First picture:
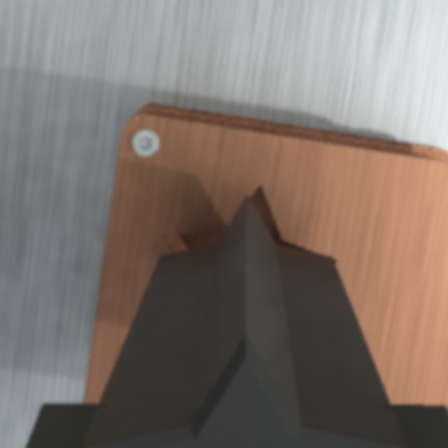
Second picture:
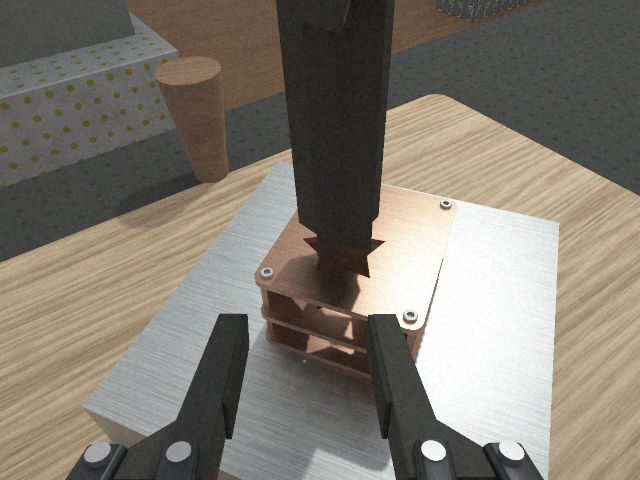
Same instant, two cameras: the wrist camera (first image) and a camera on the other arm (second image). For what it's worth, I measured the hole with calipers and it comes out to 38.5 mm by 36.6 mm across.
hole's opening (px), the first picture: (246, 276)
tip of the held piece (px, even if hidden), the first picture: (246, 282)
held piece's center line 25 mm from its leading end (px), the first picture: (245, 310)
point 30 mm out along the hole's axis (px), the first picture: (252, 309)
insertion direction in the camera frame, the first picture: [-0.06, -0.17, 0.98]
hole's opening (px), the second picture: (343, 249)
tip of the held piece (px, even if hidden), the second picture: (340, 230)
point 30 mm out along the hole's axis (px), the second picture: (344, 197)
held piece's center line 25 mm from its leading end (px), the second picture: (339, 185)
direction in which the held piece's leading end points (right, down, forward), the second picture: [0.04, 0.68, 0.73]
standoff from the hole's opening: 12.0 mm
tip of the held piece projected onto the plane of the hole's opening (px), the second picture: (340, 249)
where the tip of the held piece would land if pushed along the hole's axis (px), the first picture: (244, 269)
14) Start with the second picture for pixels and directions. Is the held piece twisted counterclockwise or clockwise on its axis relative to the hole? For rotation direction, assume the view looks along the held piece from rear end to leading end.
counterclockwise
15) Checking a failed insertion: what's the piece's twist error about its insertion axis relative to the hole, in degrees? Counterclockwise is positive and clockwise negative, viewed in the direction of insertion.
8°
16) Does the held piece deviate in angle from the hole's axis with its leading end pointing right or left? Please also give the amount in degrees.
1 degree right
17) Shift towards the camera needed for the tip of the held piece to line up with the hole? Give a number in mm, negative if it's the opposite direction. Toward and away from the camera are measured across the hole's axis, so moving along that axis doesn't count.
-0.2
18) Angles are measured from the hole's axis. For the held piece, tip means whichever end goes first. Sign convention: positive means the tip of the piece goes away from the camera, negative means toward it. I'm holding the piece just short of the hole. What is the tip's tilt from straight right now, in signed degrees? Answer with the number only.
2
